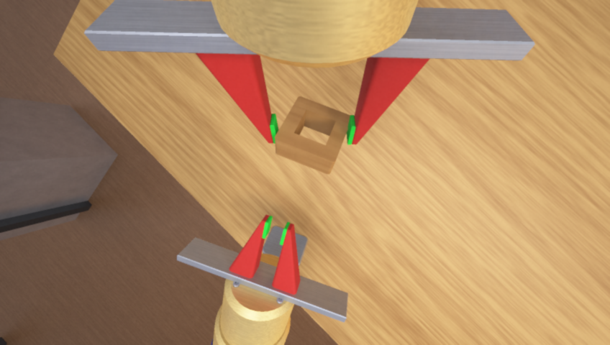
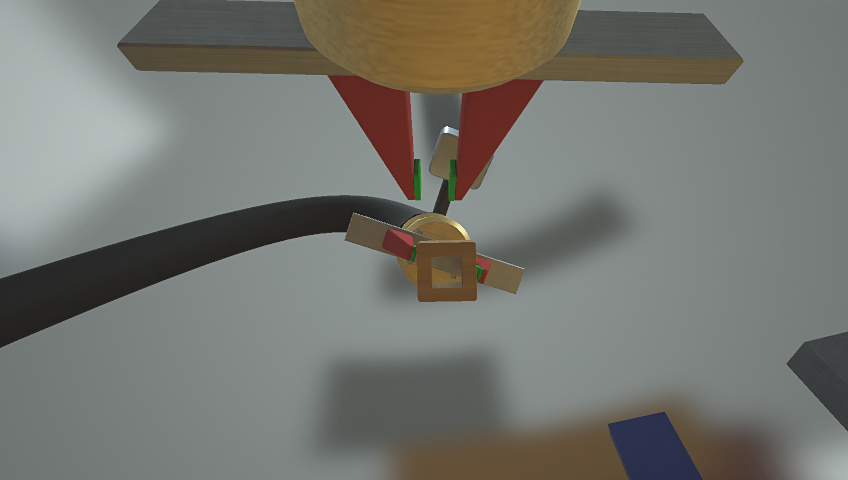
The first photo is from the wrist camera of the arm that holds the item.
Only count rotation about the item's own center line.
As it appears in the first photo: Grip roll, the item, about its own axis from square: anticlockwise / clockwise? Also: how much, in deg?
20.1° clockwise
